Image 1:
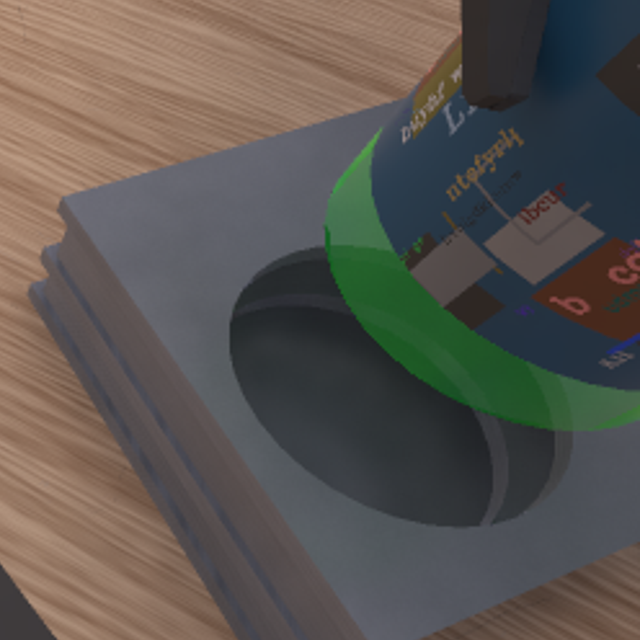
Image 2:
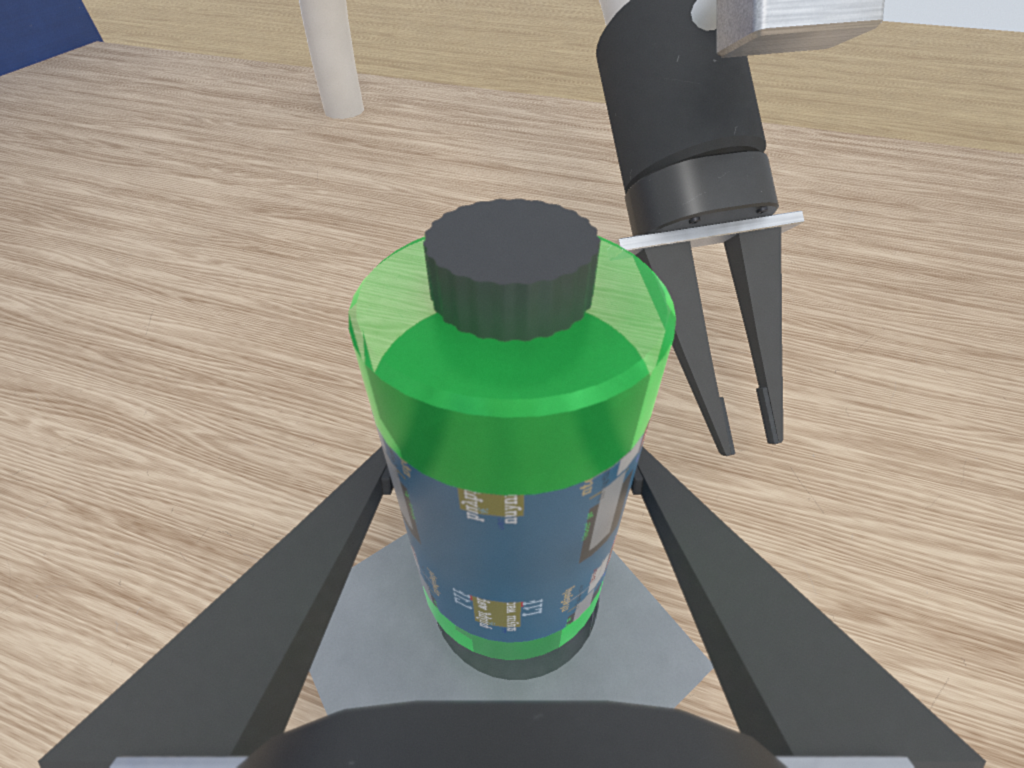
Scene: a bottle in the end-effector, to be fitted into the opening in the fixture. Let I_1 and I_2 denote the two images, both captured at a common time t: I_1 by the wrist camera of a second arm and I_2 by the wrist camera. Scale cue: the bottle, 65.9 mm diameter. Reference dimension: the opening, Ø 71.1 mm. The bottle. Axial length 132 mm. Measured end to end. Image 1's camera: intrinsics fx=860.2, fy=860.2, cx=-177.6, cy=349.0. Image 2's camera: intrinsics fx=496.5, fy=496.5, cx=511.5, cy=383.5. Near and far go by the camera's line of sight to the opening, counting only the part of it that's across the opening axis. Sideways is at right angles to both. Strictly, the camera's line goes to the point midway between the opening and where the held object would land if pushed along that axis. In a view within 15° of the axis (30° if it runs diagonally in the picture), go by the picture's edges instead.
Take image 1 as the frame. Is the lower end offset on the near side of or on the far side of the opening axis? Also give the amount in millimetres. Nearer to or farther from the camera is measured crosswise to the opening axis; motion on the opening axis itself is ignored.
far side, 3.7 mm
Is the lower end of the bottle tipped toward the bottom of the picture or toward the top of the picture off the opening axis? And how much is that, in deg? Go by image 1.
up, 3°
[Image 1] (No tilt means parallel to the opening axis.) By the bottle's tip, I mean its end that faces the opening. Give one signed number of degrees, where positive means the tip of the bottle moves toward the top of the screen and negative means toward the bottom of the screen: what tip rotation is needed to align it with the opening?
-3
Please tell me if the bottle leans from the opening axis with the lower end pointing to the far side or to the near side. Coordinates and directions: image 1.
far side
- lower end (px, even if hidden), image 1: [500, 272]
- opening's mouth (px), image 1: [395, 372]
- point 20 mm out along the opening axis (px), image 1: [453, 320]
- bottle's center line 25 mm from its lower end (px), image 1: [606, 190]
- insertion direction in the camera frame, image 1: [-0.01, 0.53, 0.85]
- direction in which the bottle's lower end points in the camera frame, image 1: [0.01, 0.45, 0.89]
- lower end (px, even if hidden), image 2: [512, 564]
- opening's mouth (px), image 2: [515, 584]
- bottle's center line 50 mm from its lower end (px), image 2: [512, 488]
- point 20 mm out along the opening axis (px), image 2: [516, 567]
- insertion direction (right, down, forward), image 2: [0.00, 0.65, 0.76]
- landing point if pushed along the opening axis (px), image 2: [512, 593]
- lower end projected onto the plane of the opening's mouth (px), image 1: [401, 360]
